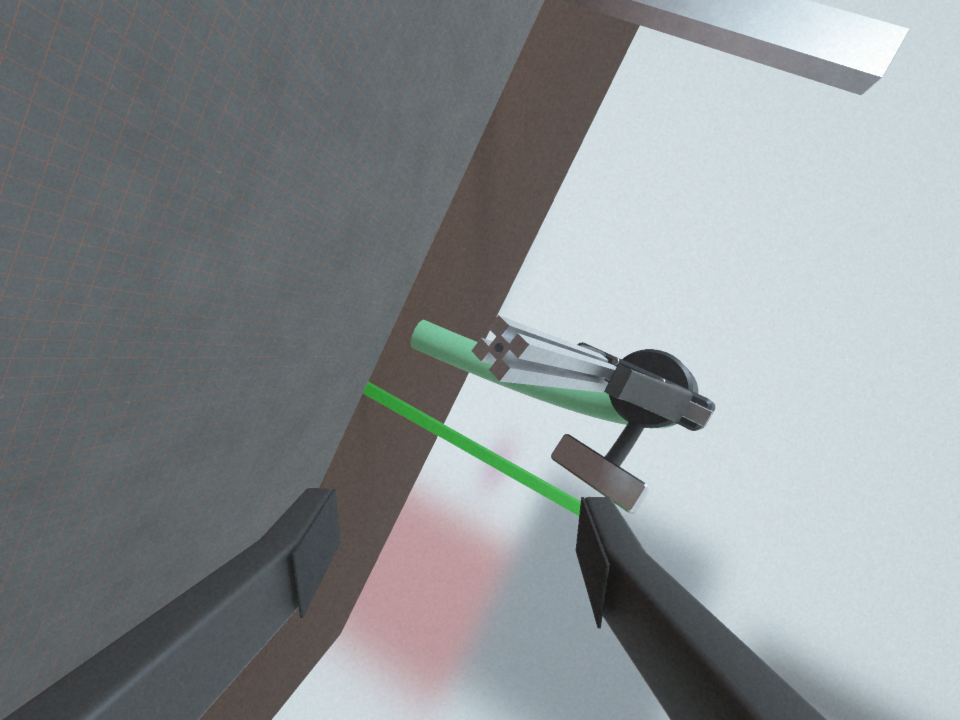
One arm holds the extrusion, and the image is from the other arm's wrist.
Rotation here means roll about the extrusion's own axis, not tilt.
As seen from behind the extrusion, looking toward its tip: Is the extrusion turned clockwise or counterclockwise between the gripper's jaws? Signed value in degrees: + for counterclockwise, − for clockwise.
16
